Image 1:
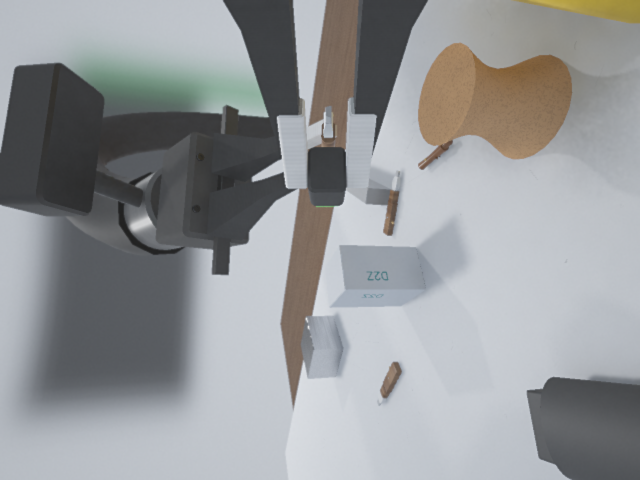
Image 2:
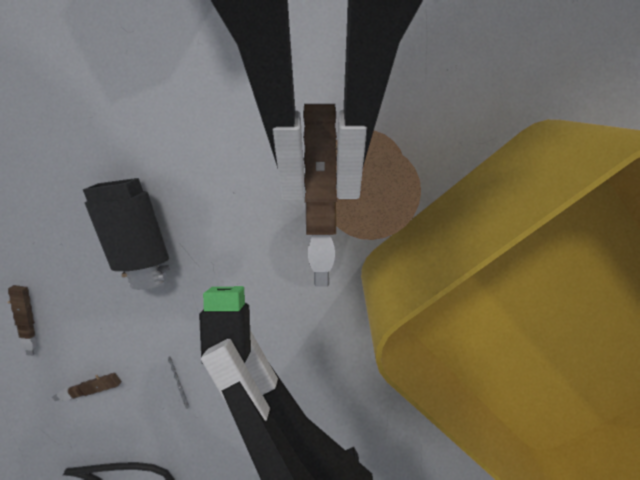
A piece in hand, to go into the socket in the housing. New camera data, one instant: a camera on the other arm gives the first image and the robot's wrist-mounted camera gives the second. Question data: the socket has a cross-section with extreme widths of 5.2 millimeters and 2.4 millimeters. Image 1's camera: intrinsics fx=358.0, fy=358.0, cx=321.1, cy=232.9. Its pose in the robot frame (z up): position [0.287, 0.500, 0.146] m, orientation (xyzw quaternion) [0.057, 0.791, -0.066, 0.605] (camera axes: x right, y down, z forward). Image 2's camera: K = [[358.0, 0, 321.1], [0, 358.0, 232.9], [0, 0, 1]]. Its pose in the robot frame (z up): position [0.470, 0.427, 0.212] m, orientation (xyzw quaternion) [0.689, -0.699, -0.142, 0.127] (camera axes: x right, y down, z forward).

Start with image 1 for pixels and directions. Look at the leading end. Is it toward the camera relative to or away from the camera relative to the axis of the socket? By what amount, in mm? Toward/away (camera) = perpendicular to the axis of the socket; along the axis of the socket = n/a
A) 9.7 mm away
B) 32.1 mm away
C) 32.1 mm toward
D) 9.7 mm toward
B

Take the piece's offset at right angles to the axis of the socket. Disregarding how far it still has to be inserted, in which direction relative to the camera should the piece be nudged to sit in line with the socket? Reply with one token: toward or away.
toward

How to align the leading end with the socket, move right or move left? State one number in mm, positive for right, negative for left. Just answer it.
-0.5

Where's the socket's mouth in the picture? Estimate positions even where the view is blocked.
(327, 191)

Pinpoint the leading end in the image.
(328, 111)

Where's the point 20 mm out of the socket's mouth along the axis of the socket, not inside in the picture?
(327, 205)

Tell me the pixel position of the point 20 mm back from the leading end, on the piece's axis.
(328, 134)

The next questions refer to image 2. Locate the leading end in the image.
(321, 285)

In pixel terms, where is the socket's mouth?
(224, 289)

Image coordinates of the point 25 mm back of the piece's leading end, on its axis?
(320, 210)

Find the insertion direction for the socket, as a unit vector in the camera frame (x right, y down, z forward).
[0.01, 0.99, 0.10]

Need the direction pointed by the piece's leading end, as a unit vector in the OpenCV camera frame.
[0.01, 0.99, 0.10]

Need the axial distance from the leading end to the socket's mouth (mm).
0.7

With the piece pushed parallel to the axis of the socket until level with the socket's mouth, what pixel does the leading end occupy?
(321, 287)

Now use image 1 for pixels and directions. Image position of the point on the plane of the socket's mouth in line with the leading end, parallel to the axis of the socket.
(328, 110)
